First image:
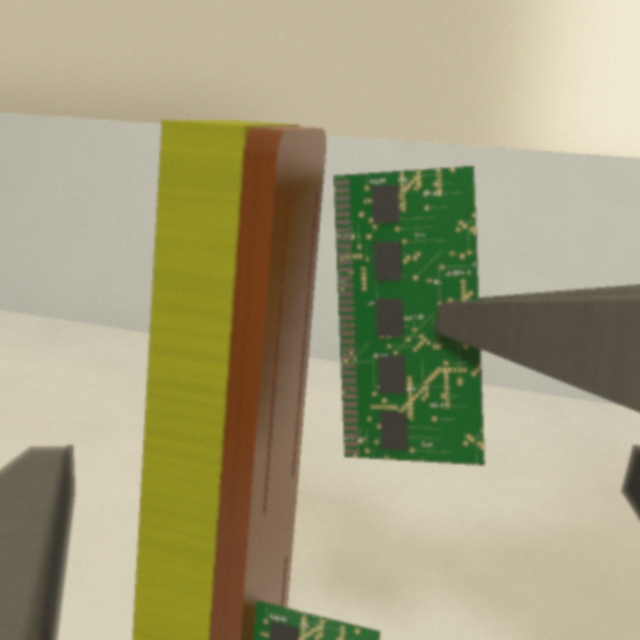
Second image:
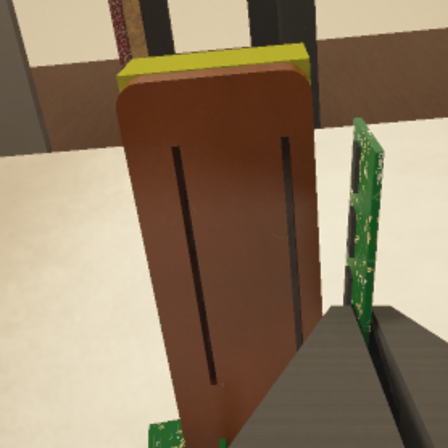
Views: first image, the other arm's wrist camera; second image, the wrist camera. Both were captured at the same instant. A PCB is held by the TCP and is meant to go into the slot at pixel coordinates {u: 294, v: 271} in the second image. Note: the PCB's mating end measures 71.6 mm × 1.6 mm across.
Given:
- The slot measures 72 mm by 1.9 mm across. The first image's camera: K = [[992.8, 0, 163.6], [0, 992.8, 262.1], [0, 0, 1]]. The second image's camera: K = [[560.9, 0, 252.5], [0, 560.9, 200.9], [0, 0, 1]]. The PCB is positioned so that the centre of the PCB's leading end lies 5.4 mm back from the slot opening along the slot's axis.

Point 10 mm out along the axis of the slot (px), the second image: [297, 294]
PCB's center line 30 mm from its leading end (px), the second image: [362, 331]
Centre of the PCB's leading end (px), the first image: [339, 316]
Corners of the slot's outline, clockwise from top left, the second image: [281, 141], [289, 141], [305, 375], [298, 375]

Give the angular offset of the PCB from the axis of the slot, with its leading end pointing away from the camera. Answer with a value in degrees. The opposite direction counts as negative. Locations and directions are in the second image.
9

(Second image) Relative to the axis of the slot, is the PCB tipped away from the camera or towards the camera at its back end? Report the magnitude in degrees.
Towards, 9°
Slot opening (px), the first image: [304, 338]

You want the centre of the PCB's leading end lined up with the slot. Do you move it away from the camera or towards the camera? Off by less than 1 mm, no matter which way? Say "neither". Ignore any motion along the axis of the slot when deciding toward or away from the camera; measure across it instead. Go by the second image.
Away

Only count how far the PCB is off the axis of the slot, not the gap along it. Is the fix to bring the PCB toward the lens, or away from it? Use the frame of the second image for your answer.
Away from the lens, 2 mm.
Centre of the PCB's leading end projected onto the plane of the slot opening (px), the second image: [345, 254]
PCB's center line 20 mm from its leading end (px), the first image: [418, 316]
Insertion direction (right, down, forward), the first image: [-0.92, -0.12, 0.37]

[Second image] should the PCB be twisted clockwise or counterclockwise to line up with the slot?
counterclockwise

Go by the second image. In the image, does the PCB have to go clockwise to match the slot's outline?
No.

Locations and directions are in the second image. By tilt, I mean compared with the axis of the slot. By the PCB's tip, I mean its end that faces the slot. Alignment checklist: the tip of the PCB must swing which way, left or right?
left

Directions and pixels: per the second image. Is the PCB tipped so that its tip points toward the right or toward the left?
Its tip points toward the right.
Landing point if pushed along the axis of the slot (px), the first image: [318, 313]
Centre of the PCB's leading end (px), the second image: [348, 266]
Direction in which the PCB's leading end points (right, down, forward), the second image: [0.07, -0.30, 0.95]
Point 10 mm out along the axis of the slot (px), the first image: [344, 344]

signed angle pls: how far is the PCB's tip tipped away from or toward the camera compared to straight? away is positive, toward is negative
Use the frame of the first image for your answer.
+5°

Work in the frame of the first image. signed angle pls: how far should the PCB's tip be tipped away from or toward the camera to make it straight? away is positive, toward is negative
-5°

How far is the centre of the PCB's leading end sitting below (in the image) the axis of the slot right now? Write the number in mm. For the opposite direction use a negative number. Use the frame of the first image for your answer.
-7

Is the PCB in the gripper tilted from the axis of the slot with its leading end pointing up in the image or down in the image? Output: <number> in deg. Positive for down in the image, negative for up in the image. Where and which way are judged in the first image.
8

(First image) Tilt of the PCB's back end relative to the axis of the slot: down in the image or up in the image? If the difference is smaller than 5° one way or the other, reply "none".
Up
